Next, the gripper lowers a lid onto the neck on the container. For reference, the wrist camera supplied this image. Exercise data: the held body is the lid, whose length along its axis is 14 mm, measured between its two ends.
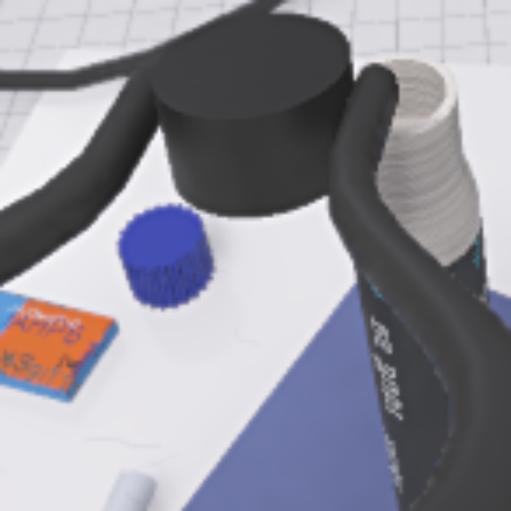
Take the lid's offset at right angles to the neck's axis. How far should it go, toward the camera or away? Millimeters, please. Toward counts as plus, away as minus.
-16.7 mm

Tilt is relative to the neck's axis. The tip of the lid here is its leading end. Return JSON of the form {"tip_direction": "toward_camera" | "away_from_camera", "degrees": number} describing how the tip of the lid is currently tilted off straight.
{"tip_direction": "toward_camera", "degrees": 10}

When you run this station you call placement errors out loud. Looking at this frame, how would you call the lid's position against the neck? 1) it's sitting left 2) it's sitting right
1
